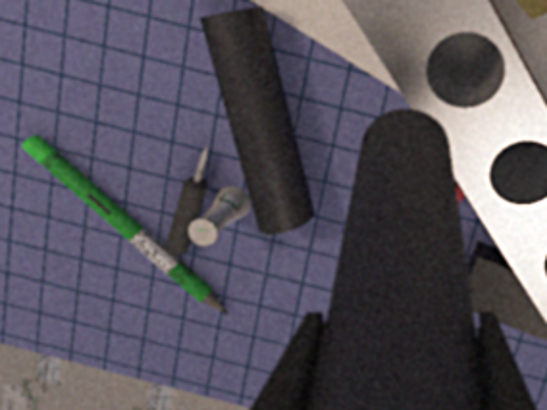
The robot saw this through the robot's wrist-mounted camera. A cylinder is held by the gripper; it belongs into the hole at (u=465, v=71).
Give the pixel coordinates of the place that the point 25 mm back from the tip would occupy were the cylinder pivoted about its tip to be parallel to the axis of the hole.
[402, 186]
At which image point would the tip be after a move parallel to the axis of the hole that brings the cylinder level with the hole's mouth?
[409, 117]
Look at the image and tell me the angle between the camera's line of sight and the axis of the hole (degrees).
16.9
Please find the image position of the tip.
[405, 149]
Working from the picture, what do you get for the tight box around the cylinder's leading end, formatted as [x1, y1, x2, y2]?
[361, 108, 450, 187]
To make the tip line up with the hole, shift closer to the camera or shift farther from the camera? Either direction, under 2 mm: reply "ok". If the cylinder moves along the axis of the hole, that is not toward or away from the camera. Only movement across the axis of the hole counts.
closer
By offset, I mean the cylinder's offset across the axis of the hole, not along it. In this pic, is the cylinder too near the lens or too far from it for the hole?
Too far
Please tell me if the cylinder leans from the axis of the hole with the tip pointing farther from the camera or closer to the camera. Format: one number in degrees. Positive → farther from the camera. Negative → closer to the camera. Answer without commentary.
-3.1
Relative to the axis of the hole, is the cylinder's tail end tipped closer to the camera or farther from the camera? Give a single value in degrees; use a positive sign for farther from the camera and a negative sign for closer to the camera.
+3.1
